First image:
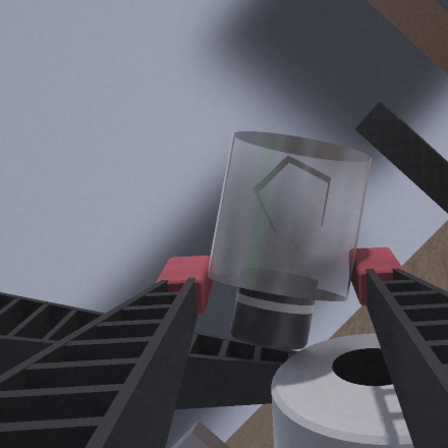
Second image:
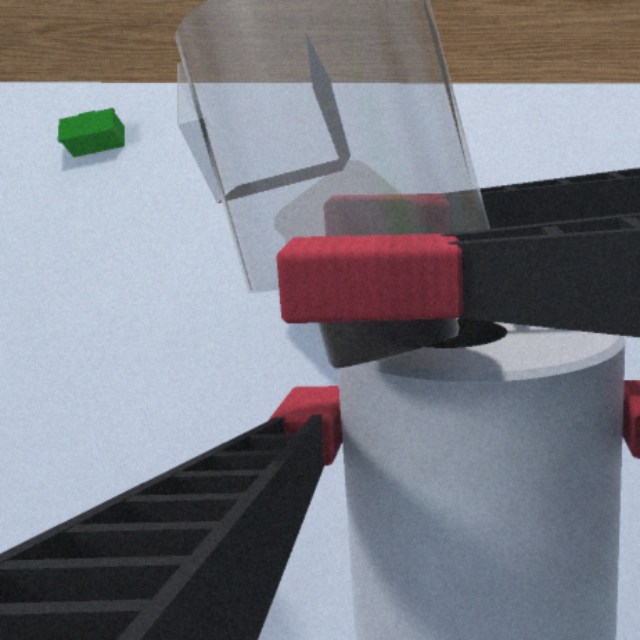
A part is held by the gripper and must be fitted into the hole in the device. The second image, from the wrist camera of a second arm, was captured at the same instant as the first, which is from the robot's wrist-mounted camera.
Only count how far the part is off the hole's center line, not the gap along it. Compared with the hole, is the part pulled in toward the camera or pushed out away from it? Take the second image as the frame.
Pulled in
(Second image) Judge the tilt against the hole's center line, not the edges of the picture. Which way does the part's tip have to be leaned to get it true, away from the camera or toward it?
Away
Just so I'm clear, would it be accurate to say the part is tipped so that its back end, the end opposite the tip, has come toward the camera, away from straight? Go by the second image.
No
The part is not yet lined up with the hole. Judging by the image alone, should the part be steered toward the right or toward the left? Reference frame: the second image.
Toward the right
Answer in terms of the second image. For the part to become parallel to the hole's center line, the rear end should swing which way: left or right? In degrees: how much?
right, 13°
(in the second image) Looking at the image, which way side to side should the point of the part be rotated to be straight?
Left
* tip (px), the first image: (268, 340)
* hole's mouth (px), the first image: (373, 365)
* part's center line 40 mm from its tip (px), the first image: (297, 172)
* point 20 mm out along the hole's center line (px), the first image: (372, 281)
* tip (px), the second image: (396, 351)
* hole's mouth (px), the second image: (451, 332)
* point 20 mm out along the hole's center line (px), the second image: (448, 211)
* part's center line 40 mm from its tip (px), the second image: (317, 63)
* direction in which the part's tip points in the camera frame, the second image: [0.25, 0.96, 0.07]
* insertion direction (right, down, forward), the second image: [0.00, 0.96, 0.27]
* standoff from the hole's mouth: 4.0 mm
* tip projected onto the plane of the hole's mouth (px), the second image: (397, 378)
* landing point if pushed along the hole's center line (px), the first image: (269, 356)
